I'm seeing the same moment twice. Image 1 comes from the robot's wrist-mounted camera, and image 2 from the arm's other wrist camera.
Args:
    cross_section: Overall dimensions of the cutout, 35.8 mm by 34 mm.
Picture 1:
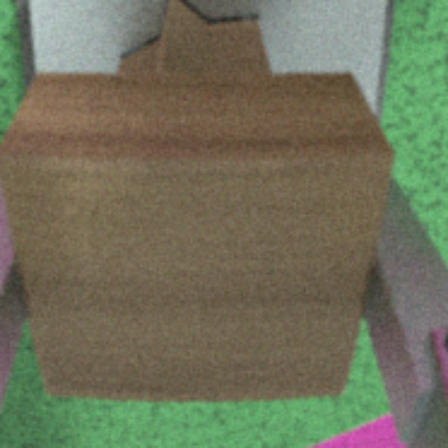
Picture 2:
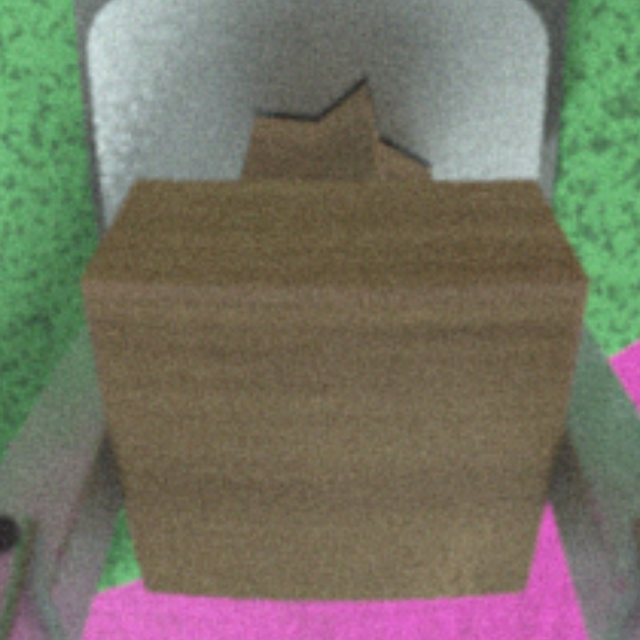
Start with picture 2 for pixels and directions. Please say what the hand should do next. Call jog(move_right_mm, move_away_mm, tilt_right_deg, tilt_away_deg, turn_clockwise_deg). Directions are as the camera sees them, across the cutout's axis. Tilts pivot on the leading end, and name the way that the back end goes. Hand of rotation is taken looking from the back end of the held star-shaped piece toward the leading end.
jog(-0.1, 0.0, 0, 0, 0)
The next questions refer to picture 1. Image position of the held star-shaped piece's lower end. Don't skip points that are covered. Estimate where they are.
(195, 59)
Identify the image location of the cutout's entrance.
(195, 57)
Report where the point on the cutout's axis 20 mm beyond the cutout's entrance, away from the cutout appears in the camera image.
(195, 96)
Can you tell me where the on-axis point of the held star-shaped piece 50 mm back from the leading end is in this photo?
(195, 182)
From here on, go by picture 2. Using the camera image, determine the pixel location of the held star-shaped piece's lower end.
(335, 167)
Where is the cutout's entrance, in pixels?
(334, 165)
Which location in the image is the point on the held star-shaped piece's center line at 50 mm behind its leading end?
(335, 320)
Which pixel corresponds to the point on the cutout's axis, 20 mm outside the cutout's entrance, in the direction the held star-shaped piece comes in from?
(334, 213)
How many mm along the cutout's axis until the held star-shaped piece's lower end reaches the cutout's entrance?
1 mm
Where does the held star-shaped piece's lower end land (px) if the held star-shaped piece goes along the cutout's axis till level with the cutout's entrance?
(335, 165)
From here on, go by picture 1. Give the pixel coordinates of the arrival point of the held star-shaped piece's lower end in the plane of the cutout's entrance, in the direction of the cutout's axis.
(195, 57)
